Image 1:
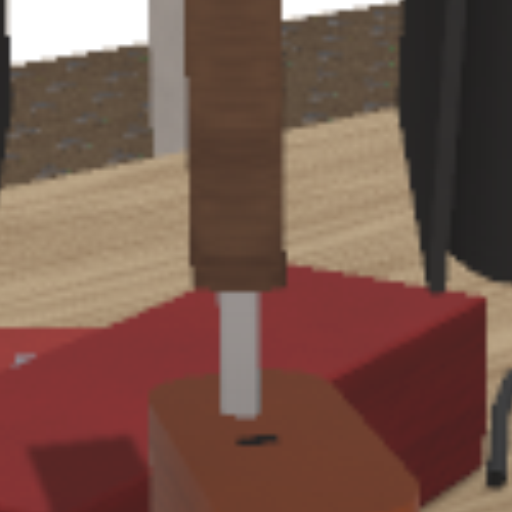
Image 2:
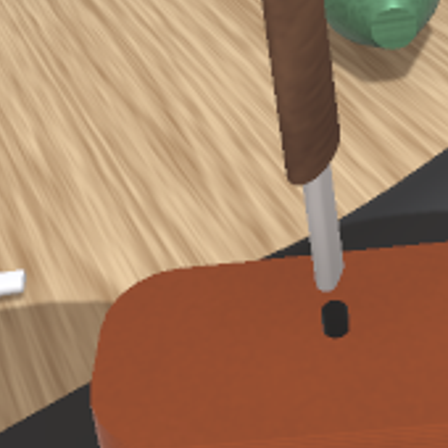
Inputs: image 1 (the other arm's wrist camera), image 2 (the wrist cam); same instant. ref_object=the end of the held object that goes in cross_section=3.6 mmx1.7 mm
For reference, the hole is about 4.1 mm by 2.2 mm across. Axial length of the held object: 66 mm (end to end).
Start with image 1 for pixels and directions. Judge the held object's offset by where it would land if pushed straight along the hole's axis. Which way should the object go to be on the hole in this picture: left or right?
right
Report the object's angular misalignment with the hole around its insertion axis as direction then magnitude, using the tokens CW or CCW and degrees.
CW 21
